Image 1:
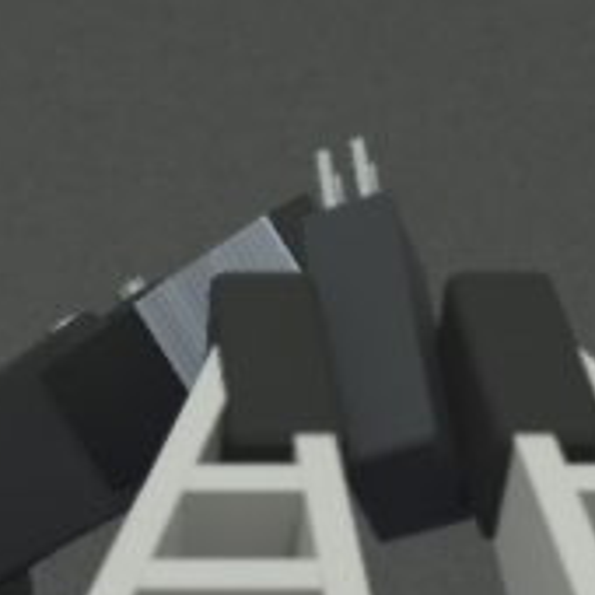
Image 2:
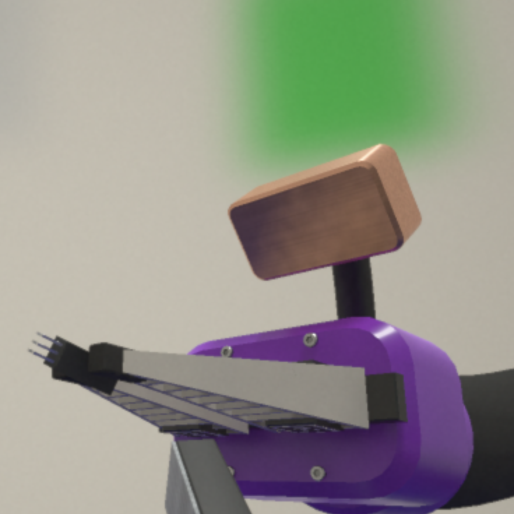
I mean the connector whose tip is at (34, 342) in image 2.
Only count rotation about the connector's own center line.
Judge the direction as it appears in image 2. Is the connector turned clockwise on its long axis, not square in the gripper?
yes

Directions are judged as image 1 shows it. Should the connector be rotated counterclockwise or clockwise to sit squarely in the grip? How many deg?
clockwise, 25 degrees

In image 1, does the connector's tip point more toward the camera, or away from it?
away
